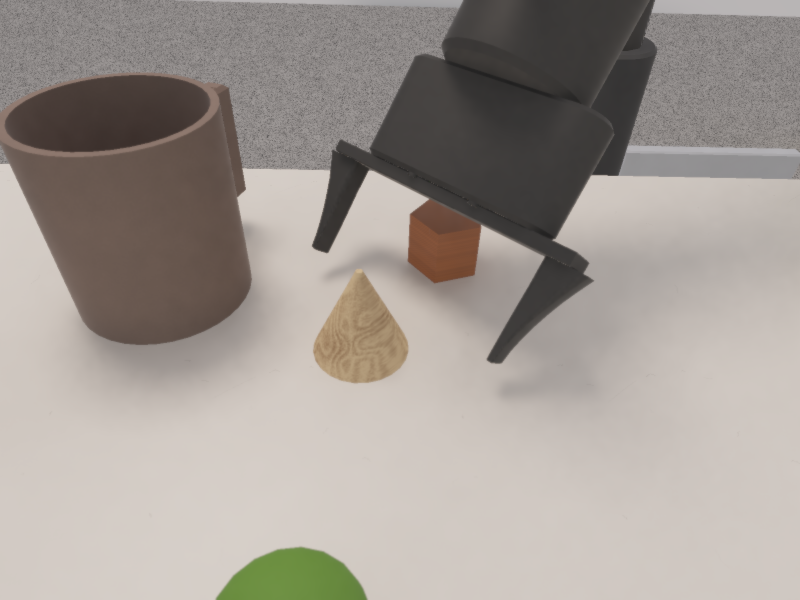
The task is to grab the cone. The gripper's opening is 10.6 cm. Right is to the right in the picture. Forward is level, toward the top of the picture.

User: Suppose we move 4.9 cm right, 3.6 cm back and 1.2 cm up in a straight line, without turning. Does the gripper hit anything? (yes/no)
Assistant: no
